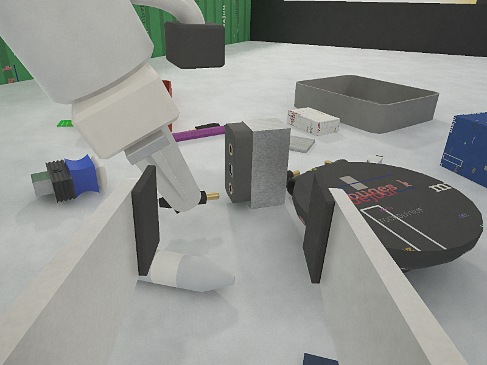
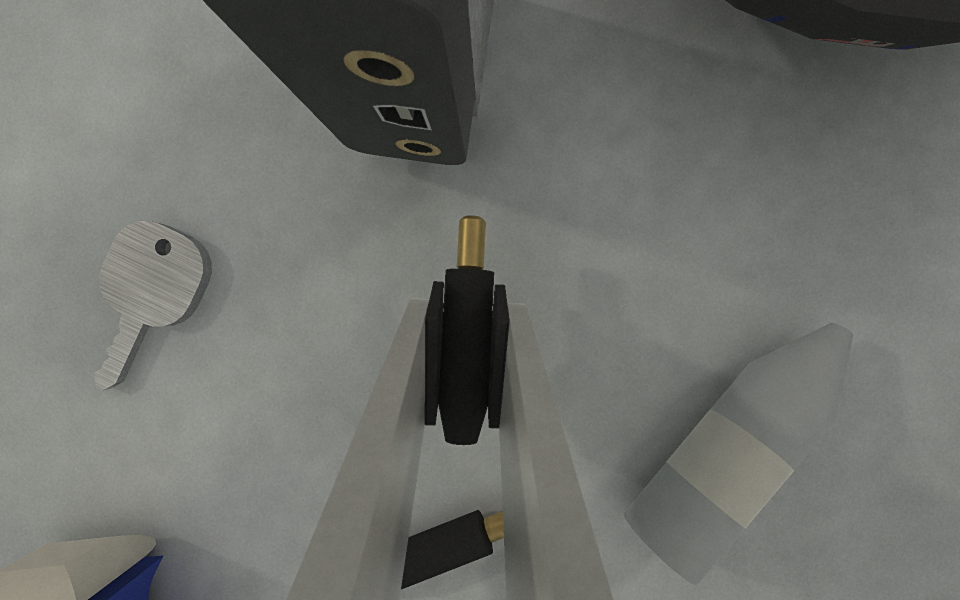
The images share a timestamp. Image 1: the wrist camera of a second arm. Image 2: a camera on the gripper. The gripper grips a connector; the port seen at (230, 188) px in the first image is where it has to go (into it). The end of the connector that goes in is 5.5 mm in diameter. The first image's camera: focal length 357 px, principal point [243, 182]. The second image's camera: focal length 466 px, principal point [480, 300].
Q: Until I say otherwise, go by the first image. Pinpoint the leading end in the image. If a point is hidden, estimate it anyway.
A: [218, 195]

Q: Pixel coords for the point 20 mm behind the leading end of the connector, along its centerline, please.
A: [193, 198]

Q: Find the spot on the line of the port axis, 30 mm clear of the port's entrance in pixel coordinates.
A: [193, 193]

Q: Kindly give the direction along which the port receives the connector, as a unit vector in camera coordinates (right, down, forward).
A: [0.95, -0.12, 0.28]

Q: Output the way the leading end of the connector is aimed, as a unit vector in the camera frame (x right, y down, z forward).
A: [0.92, -0.10, 0.38]

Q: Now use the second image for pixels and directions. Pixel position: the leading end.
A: [472, 217]

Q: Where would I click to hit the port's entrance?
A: [418, 147]

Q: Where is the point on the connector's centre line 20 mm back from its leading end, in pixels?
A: [467, 315]

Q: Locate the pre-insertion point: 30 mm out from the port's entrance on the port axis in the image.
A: [398, 289]

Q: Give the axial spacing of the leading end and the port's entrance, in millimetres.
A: 13

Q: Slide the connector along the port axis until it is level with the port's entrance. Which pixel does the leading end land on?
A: [481, 152]

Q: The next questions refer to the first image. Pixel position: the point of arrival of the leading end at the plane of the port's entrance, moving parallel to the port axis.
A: [235, 193]

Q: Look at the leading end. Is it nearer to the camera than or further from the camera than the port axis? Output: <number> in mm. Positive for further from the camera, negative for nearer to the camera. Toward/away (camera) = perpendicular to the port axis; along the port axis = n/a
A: -13

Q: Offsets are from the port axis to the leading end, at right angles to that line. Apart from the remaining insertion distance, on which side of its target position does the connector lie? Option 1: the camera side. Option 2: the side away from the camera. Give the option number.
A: 1

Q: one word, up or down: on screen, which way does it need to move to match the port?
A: up

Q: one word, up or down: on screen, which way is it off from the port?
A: down

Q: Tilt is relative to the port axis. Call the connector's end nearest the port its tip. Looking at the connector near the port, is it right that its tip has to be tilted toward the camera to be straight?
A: Yes

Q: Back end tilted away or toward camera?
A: toward

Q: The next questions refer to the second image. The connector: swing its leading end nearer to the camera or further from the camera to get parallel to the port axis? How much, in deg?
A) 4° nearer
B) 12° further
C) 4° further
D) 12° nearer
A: A

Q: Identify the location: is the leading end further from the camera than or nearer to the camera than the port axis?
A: Nearer

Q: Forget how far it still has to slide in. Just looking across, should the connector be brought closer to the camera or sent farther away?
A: farther away
